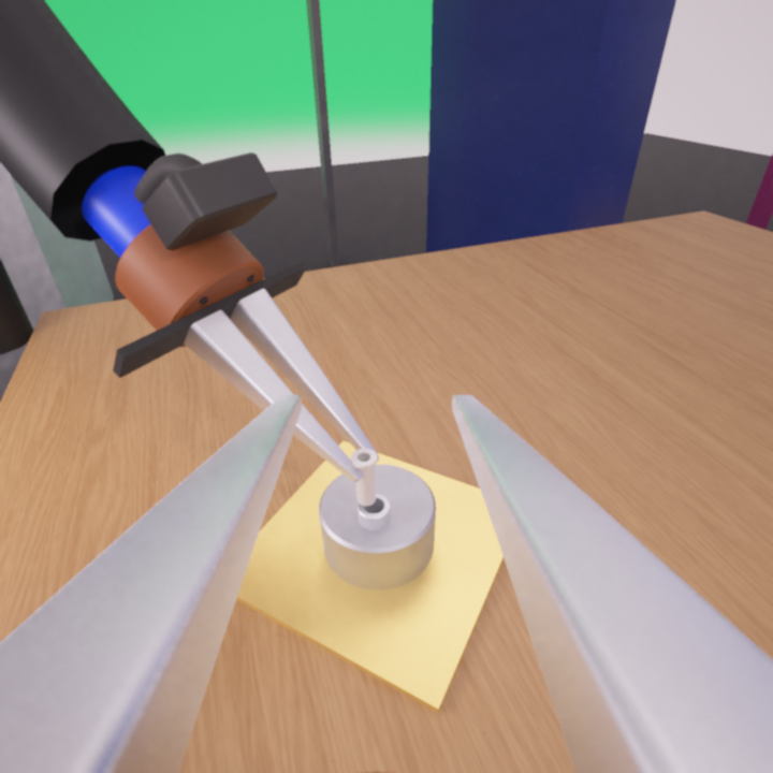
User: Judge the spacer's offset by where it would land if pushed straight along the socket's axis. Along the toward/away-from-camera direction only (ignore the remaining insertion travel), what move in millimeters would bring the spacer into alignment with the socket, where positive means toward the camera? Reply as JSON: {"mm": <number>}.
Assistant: {"mm": 3.1}

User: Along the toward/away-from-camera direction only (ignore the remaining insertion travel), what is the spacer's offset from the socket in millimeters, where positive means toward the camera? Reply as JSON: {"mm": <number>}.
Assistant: {"mm": -3.1}

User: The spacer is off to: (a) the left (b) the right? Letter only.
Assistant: a

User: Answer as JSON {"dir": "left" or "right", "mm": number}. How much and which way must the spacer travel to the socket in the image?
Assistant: {"dir": "right", "mm": 4.2}

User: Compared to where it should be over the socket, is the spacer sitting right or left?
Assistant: left
